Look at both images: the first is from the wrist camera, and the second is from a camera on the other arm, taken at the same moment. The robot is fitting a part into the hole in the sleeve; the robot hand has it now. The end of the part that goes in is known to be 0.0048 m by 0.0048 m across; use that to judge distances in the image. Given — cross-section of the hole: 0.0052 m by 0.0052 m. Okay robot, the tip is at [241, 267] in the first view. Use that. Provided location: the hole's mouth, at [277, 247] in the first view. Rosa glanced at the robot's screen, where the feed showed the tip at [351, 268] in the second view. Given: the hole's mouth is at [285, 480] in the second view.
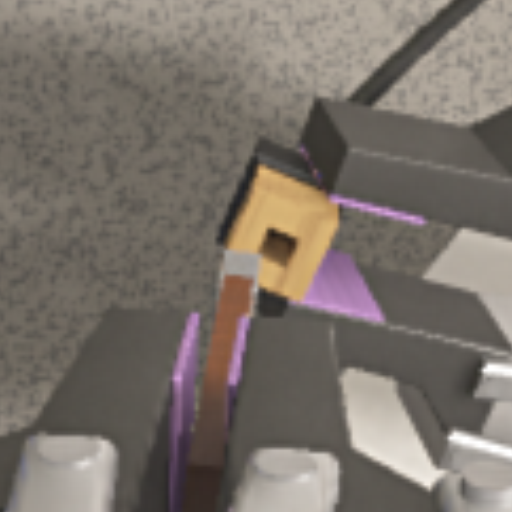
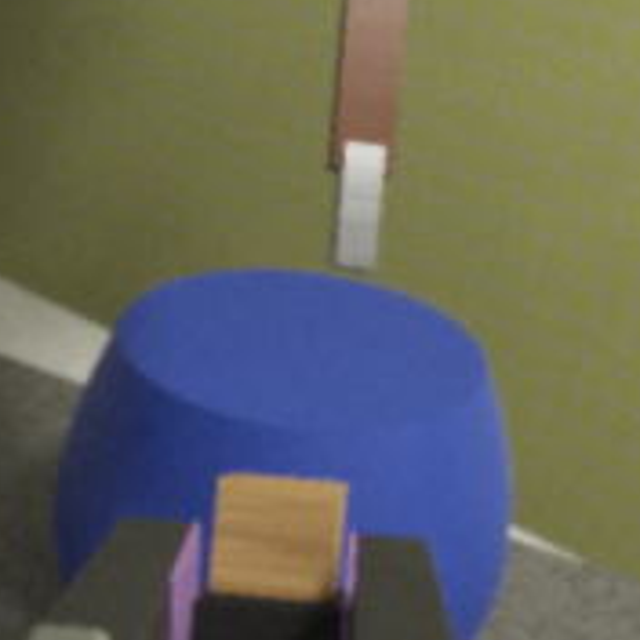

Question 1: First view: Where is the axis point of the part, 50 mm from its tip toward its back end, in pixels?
[211, 451]
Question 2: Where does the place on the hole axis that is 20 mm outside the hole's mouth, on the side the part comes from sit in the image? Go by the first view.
[269, 297]
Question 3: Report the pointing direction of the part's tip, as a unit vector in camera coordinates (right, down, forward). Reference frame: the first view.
[0.01, -0.33, 0.94]
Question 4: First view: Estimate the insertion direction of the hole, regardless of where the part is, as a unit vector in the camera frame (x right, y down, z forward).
[0.03, -0.32, 0.95]
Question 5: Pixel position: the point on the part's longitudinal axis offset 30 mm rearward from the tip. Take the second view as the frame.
[372, 25]
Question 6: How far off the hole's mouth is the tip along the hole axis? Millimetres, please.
26.5 mm
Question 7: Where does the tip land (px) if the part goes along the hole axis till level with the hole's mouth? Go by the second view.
[331, 482]
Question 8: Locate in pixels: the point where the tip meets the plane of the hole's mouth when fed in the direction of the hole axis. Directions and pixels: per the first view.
[256, 204]
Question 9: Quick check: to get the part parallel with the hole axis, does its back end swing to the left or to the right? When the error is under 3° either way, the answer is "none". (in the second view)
none
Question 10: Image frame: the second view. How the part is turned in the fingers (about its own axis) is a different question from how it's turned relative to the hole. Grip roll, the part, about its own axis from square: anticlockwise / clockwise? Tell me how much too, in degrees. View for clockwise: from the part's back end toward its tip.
Can't tell exactly from this view: somewhere between 12.0° clockwise and 20.0° anticlockwise. A closer look or another angle would help.
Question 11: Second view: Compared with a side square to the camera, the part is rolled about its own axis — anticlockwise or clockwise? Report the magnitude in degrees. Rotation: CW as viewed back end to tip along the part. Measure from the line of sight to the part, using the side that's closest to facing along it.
Hard to tell from this view: somewhere between 8.0° clockwise and 36.0° anticlockwise. I'd look again from closer, or from another side.
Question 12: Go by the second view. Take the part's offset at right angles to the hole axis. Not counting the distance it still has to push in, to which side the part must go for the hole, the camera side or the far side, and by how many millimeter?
To the camera side, 5.1 mm.
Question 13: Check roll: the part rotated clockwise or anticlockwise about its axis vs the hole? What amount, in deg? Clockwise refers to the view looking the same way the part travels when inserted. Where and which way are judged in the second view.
Unclear from this view: probably between 1.0° clockwise and 30.0° anticlockwise. A closer look or another angle would help.
